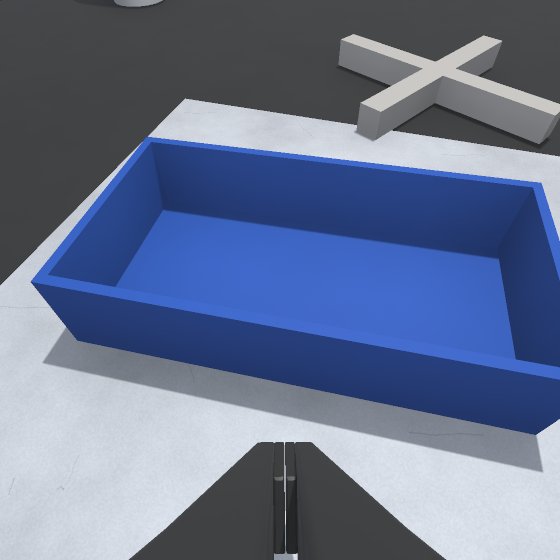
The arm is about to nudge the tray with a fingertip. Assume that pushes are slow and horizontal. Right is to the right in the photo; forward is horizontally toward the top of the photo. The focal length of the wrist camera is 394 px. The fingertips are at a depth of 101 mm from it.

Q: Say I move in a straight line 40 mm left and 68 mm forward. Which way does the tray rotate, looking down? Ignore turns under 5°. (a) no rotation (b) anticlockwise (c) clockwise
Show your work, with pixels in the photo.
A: The push goes from (284, 472) to (173, 272).
In the photo, it goes mostly up.
The center of mass is at (309, 271). Projected to the push's height, it's at (311, 239).
The push's line passes left of the center of mass.
Pushing up, left of the center of mass, turns it clockwise.
Answer: c

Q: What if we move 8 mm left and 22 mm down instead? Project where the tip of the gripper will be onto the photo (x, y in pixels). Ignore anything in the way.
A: (258, 491)

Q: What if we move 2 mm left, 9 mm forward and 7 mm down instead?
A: (276, 444)

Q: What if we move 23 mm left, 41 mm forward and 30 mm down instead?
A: (223, 375)

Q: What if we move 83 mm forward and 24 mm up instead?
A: (282, 192)

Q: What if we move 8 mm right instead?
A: (317, 473)

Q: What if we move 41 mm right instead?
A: (447, 472)
